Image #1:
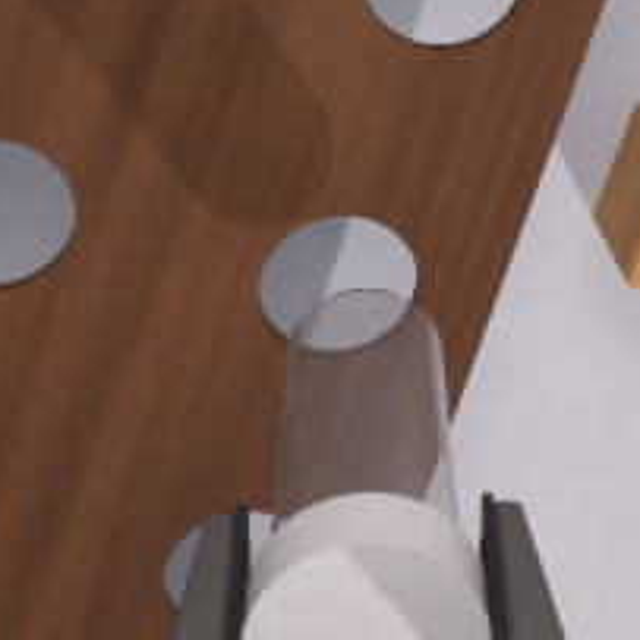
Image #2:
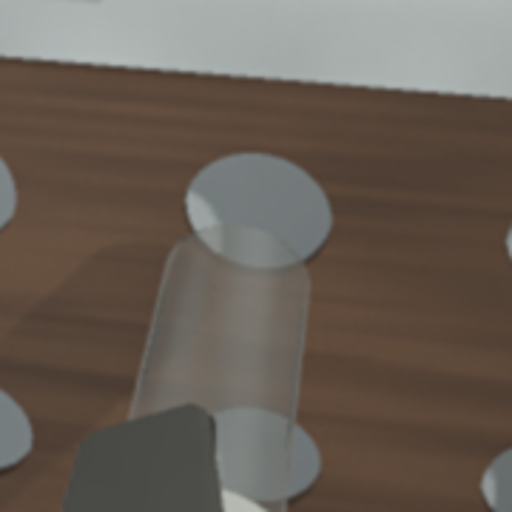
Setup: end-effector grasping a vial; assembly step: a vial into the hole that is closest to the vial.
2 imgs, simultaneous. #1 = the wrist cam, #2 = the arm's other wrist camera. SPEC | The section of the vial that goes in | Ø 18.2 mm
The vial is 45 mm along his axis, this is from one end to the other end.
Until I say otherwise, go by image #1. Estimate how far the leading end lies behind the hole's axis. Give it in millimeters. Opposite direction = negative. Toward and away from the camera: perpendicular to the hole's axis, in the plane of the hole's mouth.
0.4

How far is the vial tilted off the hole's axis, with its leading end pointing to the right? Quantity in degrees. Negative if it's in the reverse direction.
5.4

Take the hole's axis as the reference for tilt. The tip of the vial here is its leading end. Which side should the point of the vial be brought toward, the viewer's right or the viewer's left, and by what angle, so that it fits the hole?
The viewer's left, 5.4°
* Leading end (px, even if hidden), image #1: (364, 352)
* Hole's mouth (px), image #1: (339, 288)
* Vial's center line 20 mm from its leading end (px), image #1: (365, 462)
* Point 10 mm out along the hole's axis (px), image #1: (346, 331)
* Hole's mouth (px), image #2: (257, 216)
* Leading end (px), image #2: (238, 275)
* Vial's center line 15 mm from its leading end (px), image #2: (221, 368)
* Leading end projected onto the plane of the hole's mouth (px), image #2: (254, 206)
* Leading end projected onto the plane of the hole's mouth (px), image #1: (352, 288)

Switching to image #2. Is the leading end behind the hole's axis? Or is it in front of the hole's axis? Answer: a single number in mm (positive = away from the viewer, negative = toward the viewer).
-1.6
